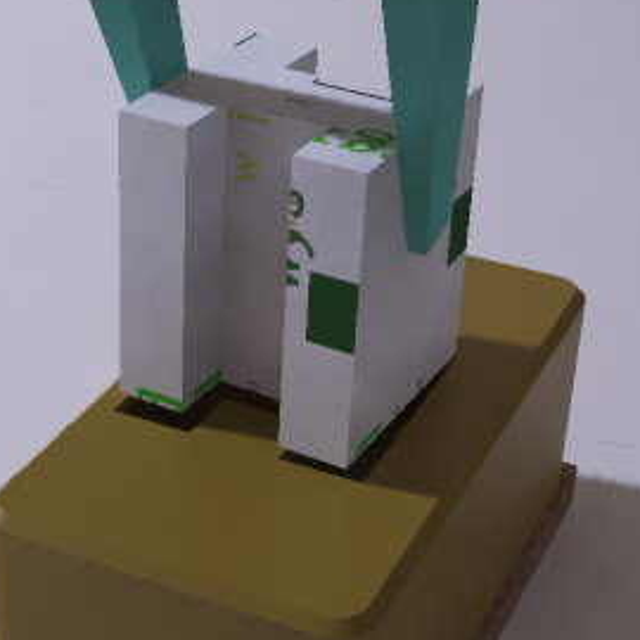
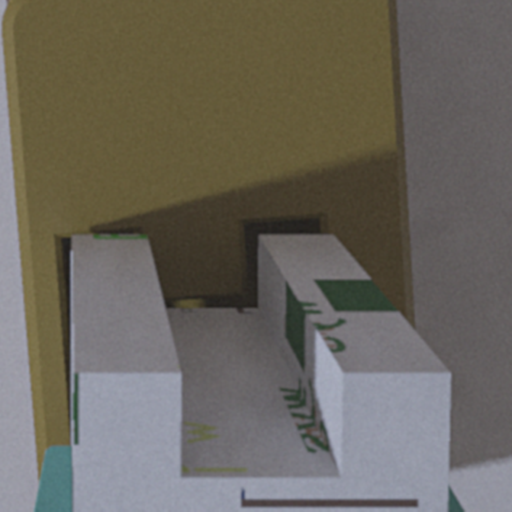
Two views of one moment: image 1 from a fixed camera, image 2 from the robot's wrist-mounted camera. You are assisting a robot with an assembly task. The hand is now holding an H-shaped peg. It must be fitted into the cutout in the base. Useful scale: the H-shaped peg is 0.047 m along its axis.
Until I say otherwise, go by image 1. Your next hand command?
Roll the H-shaped peg 4 deg counterclockwise, as seen from its tail end. Then slide it straight in.
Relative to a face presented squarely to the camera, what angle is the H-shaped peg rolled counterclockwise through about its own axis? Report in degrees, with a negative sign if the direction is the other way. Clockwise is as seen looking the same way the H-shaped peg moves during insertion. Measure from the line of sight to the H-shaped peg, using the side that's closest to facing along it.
-27
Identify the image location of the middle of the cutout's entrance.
[291, 382]
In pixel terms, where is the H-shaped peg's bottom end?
[291, 372]
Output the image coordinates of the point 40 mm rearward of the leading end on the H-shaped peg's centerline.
[303, 142]
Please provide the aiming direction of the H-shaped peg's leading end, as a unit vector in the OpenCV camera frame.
[-0.03, 0.88, 0.48]
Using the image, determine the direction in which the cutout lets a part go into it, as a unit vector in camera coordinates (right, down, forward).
[-0.03, 0.88, 0.48]
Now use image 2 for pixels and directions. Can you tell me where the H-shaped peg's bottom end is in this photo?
[201, 362]
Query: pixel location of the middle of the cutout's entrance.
[200, 356]
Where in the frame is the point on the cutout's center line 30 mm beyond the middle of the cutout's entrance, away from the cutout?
[230, 459]
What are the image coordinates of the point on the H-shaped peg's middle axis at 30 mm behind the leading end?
[233, 467]
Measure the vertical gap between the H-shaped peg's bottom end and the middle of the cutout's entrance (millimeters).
2 mm
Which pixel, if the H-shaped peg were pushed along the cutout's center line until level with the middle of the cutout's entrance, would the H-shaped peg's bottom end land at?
[200, 357]
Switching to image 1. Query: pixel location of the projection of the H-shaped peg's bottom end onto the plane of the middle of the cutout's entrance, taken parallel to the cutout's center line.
[291, 382]
